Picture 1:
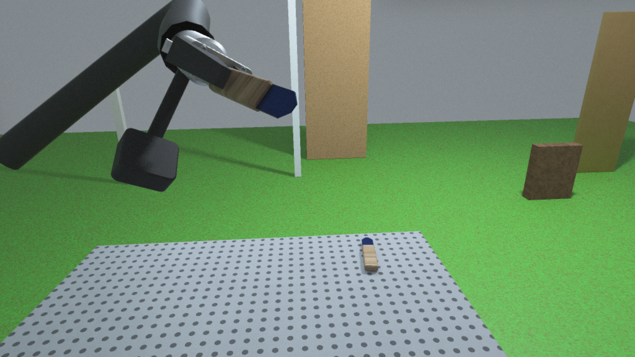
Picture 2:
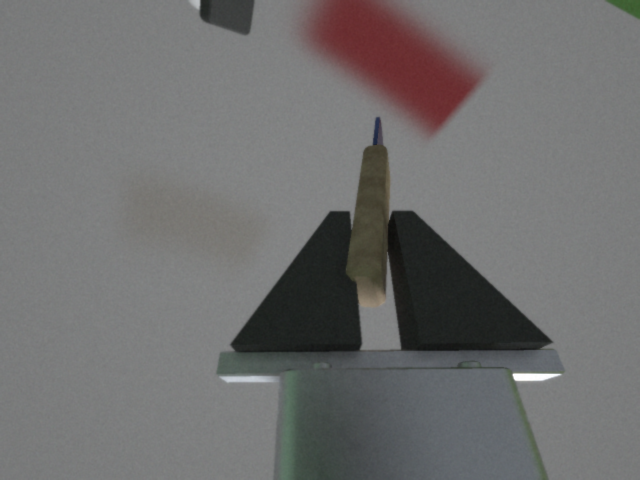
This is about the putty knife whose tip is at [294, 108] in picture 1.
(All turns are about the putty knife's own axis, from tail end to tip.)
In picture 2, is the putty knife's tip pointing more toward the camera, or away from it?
Away

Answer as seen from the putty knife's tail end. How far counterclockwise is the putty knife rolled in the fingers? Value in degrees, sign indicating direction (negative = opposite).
15
